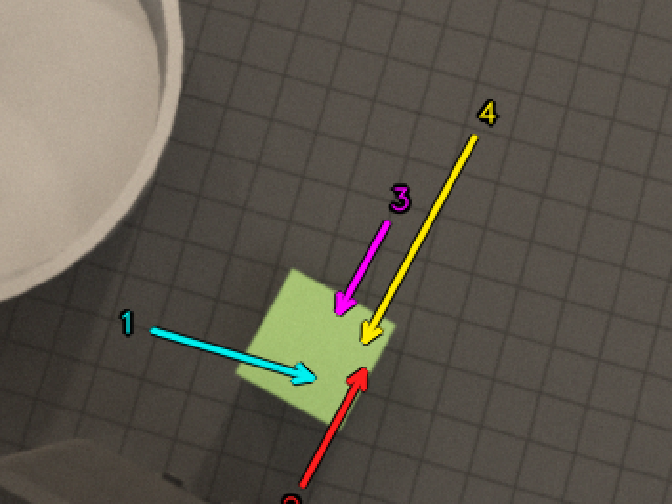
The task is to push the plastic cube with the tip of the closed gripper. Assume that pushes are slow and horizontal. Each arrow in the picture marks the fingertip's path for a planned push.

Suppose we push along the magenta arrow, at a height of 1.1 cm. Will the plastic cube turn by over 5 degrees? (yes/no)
no
